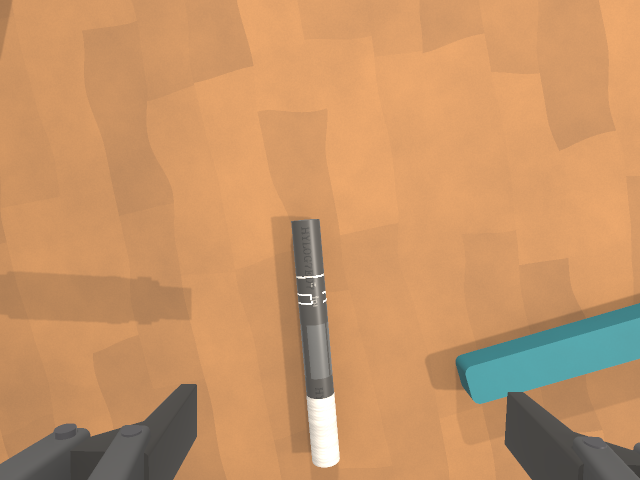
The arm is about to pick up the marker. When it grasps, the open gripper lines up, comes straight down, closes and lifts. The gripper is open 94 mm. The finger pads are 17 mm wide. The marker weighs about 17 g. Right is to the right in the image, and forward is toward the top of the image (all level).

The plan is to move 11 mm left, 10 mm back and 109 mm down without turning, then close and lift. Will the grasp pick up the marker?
No

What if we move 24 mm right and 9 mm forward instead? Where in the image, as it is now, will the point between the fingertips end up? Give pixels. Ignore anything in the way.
[432, 385]

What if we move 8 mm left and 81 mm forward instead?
[326, 146]
